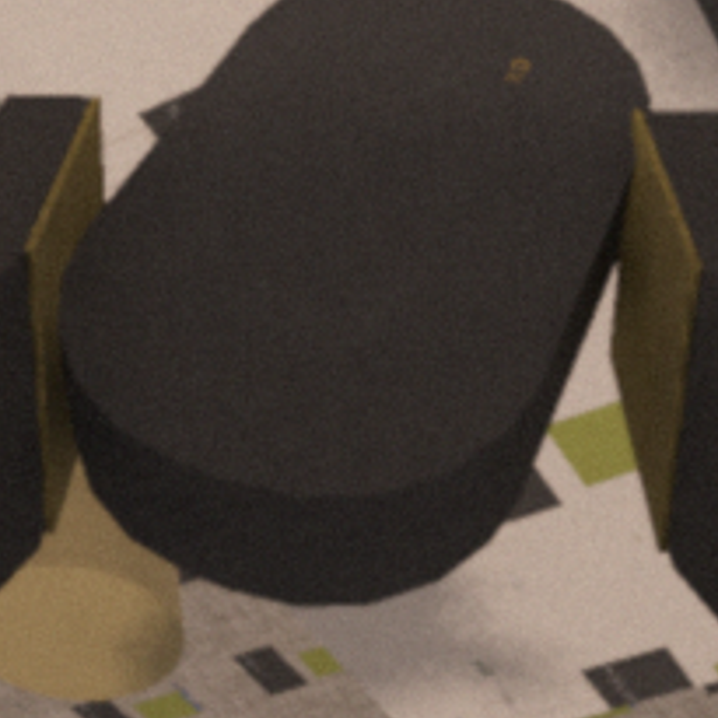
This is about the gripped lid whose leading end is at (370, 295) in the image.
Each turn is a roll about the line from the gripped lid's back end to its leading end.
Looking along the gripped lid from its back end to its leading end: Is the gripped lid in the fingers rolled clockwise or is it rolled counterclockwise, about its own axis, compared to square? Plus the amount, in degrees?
clockwise, 22 deg
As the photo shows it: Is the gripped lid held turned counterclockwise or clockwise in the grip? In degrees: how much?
clockwise, 22 deg
